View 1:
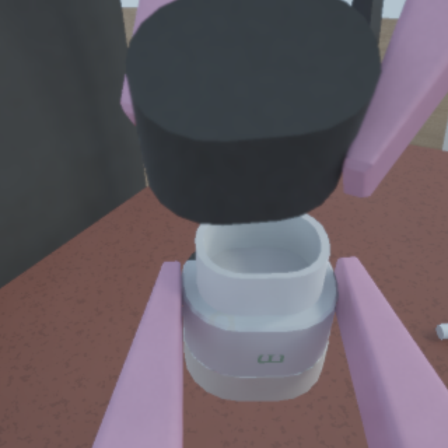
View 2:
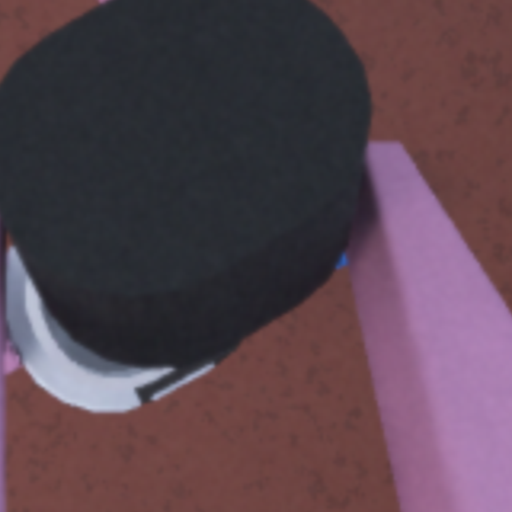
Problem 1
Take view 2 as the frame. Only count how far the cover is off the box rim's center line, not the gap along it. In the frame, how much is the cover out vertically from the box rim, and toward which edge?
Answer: 6.4 mm, toward the top edge

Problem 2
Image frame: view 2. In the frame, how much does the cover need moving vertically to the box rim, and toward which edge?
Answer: 6.4 mm, toward the bottom edge

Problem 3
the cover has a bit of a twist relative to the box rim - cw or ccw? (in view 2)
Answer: ccw

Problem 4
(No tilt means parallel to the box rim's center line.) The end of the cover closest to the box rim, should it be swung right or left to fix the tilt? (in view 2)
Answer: It should be swung left.

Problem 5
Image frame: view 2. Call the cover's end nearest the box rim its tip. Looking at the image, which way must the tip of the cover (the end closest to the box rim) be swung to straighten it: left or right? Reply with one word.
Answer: left

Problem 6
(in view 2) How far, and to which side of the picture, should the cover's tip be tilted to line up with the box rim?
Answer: 9° to the left

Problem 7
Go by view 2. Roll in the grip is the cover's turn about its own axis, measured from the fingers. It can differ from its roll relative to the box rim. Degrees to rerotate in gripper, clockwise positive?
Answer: +30°

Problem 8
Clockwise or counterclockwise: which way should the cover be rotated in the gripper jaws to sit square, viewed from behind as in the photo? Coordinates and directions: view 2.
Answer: Clockwise

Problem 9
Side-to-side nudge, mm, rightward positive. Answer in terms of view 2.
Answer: -2.4 mm

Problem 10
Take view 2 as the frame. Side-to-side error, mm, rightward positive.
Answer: 2.4 mm

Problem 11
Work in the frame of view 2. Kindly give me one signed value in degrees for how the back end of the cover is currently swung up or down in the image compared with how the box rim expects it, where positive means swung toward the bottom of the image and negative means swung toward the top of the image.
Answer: -18°

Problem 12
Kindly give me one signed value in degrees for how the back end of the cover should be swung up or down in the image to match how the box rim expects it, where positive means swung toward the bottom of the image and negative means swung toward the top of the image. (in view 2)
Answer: +18°

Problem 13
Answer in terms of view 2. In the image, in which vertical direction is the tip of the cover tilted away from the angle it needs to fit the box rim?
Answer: Down
